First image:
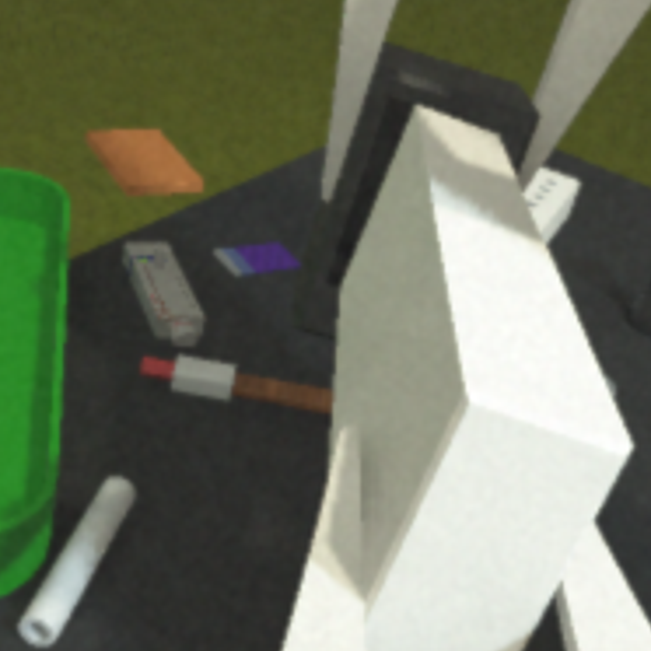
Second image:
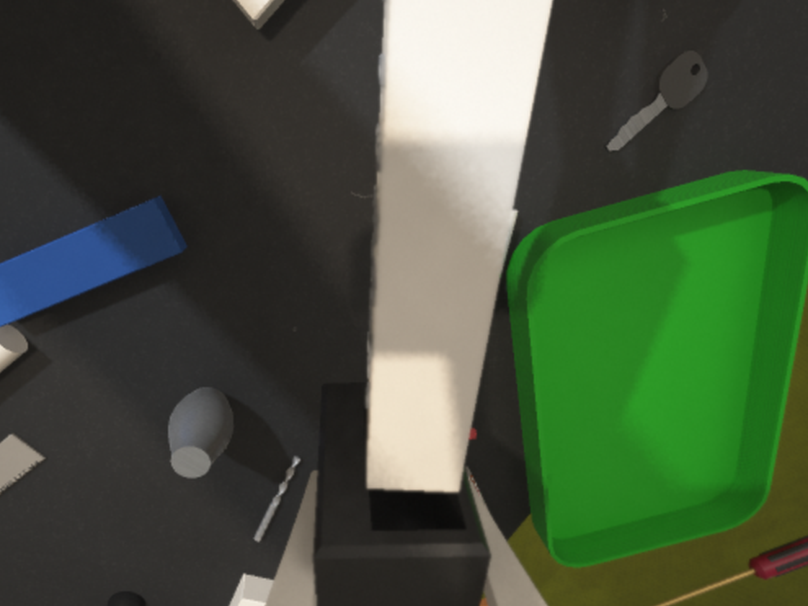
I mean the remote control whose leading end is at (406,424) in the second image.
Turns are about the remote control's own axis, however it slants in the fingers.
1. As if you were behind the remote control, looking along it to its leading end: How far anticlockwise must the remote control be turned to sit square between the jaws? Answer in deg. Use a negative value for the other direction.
22.0

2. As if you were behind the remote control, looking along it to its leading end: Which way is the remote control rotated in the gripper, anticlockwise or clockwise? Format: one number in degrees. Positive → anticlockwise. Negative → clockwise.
-22.0

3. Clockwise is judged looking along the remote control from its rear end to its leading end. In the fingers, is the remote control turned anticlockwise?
No
